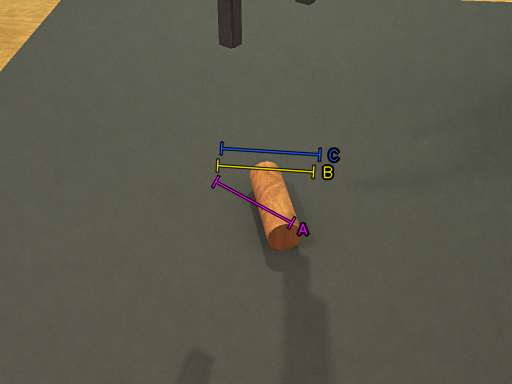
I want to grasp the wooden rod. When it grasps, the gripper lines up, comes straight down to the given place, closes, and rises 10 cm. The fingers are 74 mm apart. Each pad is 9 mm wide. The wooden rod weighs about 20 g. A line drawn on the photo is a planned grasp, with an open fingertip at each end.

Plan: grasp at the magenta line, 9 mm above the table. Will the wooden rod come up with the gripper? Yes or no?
No
